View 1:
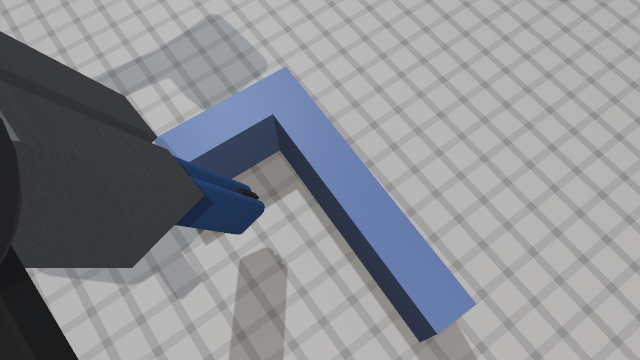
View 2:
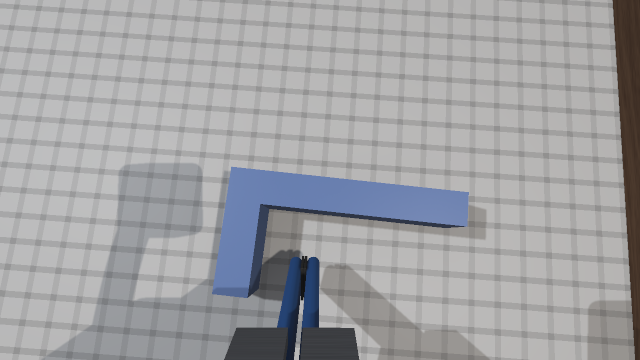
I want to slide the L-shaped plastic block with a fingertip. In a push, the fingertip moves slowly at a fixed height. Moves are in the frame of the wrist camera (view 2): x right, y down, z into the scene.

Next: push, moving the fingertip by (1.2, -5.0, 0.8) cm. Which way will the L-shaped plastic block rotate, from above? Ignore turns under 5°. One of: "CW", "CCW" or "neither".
neither

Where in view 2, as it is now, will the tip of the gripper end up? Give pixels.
(329, 169)

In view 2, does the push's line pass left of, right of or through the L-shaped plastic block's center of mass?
Through it

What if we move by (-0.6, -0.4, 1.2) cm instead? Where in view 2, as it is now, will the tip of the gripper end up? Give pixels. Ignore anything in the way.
(294, 257)
